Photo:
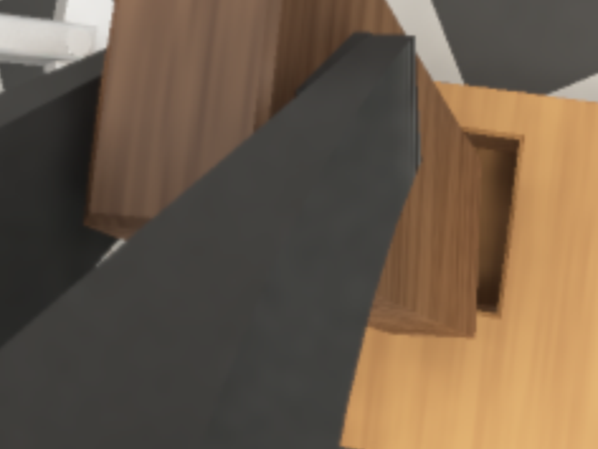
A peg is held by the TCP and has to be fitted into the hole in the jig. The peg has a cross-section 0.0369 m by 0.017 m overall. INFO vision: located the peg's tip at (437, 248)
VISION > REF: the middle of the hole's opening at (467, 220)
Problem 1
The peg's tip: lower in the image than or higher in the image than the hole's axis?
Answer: Lower

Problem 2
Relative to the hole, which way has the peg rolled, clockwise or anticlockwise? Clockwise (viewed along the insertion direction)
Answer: Anticlockwise
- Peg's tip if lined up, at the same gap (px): (465, 219)
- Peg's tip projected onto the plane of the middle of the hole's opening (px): (440, 248)
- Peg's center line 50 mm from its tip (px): (388, 206)

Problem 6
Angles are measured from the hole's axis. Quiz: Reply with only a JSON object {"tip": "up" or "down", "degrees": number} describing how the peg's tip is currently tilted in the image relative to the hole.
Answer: {"tip": "down", "degrees": 7}

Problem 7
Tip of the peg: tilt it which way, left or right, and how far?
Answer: 2° to the left

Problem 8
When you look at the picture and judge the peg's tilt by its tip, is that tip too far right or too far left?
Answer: The tip is too far right.
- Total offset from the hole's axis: 8.2 mm
